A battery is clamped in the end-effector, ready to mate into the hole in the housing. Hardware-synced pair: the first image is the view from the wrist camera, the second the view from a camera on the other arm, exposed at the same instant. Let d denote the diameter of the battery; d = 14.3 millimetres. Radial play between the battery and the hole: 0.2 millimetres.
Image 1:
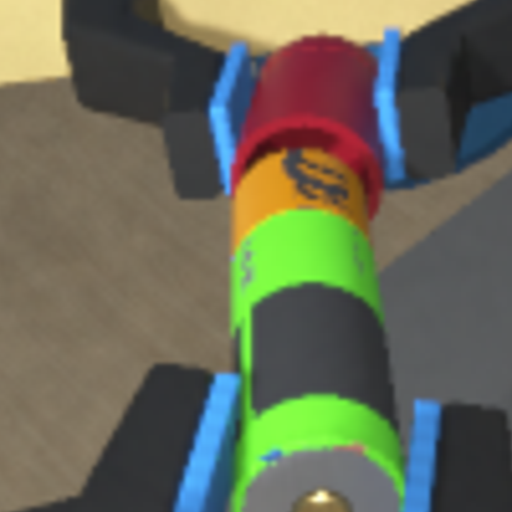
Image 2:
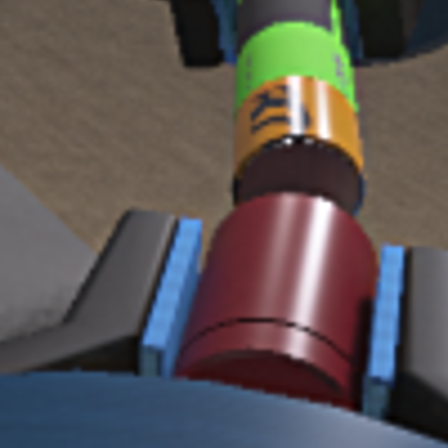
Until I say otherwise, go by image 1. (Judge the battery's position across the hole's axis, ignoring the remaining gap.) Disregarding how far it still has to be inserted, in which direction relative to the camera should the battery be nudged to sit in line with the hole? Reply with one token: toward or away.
away
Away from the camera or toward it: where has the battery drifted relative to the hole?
Toward it
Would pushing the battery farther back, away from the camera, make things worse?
No
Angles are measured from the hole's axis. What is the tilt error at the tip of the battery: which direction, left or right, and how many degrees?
Left, 8°
